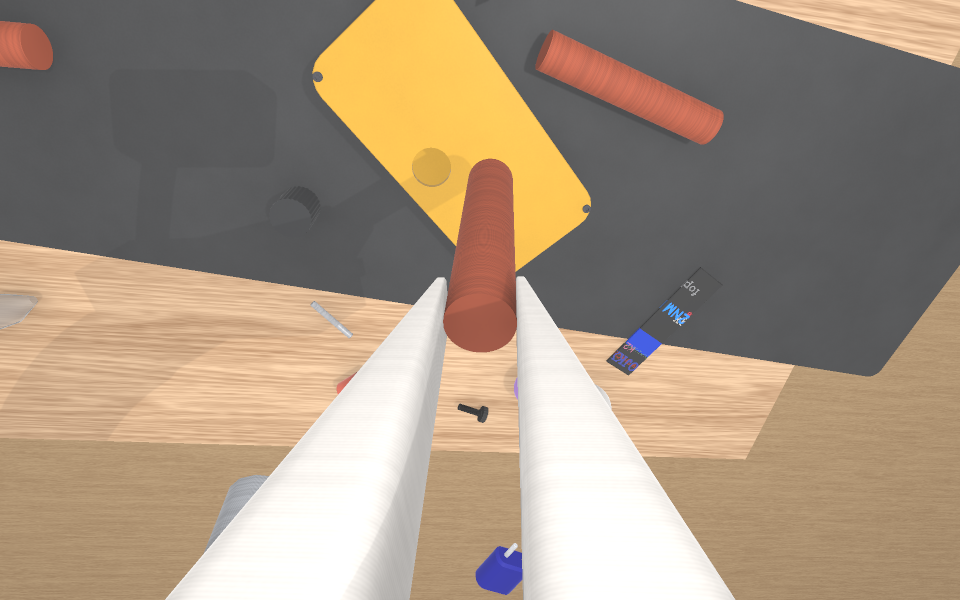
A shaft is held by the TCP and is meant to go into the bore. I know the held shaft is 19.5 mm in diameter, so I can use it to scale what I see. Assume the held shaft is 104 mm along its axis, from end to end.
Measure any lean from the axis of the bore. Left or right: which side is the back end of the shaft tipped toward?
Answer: Left

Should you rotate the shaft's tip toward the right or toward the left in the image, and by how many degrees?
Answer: Toward the left, 7.1°

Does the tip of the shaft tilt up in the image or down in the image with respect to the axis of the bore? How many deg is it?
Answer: up, 5.7°

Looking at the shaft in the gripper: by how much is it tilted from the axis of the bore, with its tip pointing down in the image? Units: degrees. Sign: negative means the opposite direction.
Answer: -5.7

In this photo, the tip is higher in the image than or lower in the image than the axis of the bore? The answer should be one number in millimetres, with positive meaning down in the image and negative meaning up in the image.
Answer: -3

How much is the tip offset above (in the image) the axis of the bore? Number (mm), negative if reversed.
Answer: 3
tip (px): (490, 180)
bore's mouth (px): (431, 167)
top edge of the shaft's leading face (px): (490, 158)
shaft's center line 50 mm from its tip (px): (486, 232)
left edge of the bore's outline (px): (412, 168)
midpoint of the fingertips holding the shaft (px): (481, 297)
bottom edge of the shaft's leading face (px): (490, 201)
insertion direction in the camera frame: [-0.08, -0.48, 0.87]
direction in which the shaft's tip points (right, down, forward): [0.04, -0.57, 0.82]
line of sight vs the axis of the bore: 13.6°
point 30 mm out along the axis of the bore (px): (431, 183)
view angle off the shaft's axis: 20.8°
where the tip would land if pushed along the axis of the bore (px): (483, 160)
